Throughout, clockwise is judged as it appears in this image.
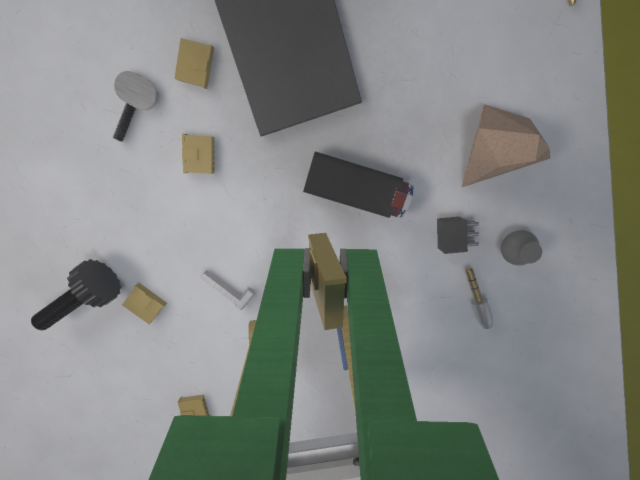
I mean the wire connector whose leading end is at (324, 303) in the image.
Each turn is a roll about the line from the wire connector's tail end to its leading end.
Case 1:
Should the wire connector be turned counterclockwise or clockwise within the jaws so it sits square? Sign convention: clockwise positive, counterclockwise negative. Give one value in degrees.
13.1
